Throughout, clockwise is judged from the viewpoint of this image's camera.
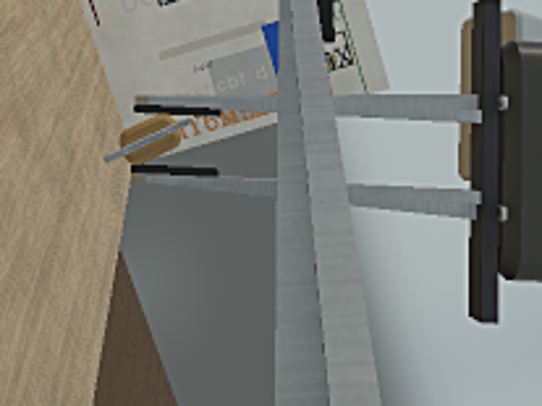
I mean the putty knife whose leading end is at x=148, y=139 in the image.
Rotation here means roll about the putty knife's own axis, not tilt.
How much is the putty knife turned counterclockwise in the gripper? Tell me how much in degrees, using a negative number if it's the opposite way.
28

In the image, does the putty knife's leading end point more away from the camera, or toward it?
Toward
